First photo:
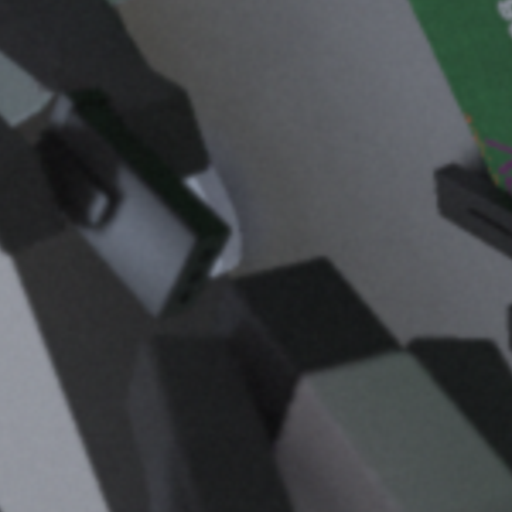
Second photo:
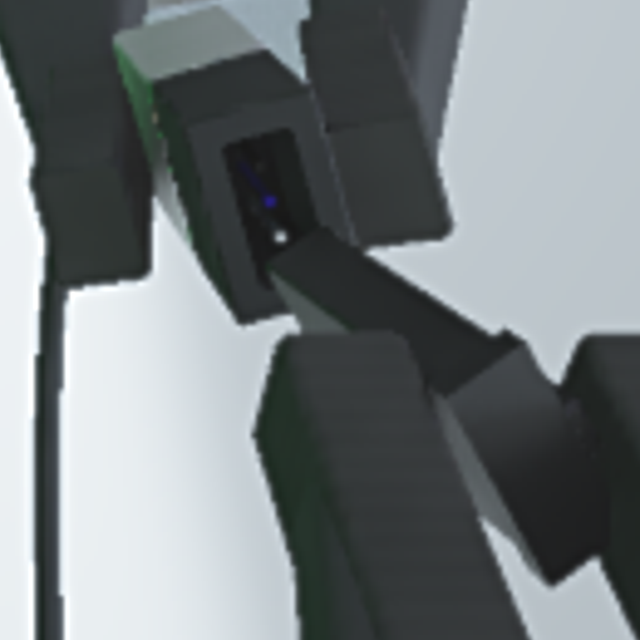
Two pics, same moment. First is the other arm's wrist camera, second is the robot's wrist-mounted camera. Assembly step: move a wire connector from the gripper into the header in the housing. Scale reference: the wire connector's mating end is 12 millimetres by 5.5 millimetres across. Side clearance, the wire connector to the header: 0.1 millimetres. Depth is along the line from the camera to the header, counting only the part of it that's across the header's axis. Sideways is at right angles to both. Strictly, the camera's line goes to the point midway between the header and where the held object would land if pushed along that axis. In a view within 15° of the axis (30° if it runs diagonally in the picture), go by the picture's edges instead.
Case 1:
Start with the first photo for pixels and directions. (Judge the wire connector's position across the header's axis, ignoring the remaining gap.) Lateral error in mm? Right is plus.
-2 mm

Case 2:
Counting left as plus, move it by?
-2 mm

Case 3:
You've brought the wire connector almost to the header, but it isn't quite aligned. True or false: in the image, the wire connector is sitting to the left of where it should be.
True

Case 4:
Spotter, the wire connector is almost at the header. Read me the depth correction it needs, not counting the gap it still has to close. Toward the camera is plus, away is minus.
+3 mm

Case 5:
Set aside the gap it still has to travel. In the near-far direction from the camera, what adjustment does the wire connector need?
Move it nearer the camera.

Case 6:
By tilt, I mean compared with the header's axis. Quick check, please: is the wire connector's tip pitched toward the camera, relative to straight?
No

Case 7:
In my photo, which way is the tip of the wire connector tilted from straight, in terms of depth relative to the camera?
Away from the camera

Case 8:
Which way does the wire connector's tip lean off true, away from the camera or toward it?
Away

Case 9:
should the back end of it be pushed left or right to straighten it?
right

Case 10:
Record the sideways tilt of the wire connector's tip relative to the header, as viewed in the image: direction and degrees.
Right, 8.3°
